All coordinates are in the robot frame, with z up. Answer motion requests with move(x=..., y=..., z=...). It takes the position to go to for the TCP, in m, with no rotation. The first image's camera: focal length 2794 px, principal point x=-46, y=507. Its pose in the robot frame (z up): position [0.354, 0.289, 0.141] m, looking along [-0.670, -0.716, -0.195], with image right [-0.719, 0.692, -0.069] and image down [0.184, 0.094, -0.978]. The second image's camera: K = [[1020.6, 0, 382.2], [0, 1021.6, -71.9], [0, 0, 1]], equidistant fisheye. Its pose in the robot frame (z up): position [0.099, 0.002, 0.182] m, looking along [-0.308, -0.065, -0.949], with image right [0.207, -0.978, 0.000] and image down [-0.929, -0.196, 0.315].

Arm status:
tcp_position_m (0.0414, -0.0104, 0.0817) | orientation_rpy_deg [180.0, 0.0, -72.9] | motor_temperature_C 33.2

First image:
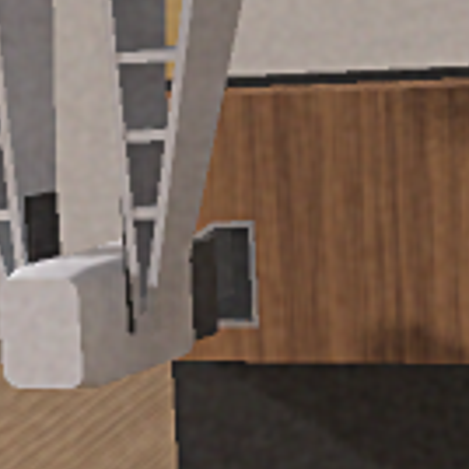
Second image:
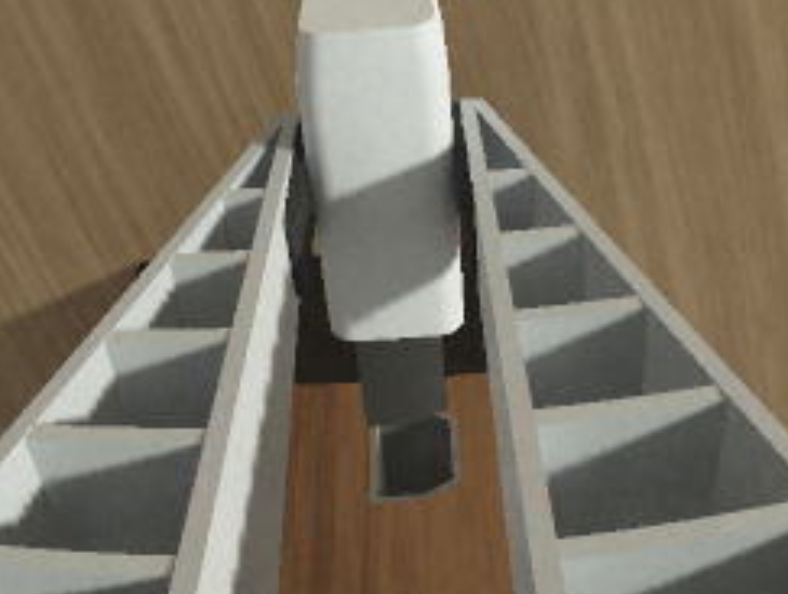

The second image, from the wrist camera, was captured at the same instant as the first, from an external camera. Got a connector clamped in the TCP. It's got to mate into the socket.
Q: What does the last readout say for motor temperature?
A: 33.2 C

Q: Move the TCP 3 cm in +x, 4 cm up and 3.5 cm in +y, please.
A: move(x=0.0714, y=0.0246, z=0.1217)

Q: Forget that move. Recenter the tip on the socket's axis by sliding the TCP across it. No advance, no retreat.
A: move(x=0.0414, y=-0.0104, z=0.0817)
